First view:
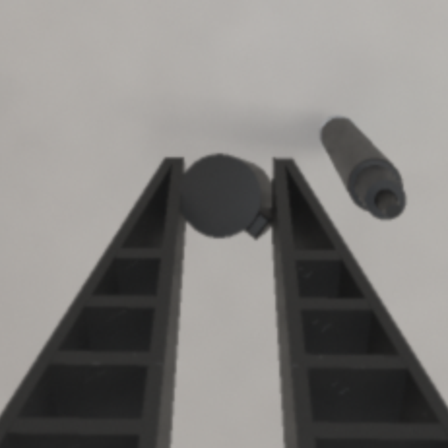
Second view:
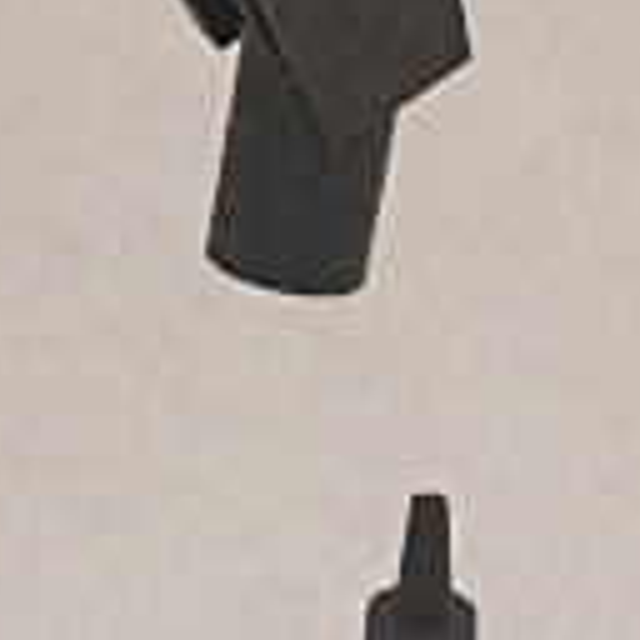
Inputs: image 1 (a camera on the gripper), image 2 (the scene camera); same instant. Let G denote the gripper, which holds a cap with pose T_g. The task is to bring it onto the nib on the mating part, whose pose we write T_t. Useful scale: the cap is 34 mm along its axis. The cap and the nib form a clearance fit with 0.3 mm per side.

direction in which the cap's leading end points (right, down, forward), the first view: [0.14, 0.16, 0.98]
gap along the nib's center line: 4.6 mm
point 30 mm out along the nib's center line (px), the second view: (451, 170)
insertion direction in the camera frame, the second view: [-0.11, 0.80, 0.59]
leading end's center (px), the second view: (284, 269)
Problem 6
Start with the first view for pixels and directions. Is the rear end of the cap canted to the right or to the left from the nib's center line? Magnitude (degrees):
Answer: 5° left
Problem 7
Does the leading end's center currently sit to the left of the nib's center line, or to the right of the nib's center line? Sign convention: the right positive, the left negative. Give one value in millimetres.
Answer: -32.8
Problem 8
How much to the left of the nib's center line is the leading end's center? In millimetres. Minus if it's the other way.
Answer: 32.8
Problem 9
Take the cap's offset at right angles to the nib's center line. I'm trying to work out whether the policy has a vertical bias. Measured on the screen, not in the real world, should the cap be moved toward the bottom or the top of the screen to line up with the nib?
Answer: Bottom
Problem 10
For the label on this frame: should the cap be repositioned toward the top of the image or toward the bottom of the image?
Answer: Bottom
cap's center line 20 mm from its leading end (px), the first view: (229, 195)
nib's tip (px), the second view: (429, 501)
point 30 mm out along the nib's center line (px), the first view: (421, 250)
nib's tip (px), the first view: (393, 211)
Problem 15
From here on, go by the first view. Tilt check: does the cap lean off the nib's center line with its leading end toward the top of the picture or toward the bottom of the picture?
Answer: down
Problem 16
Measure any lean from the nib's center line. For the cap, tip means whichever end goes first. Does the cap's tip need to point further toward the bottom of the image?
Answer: No
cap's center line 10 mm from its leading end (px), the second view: (304, 160)
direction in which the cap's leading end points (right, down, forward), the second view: [-0.23, 0.88, 0.43]
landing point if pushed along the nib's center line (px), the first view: (240, 189)
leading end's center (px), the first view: (240, 194)
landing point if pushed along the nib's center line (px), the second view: (283, 315)
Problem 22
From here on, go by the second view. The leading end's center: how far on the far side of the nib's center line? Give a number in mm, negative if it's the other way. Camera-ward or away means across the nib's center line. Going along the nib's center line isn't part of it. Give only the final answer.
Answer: 30.3
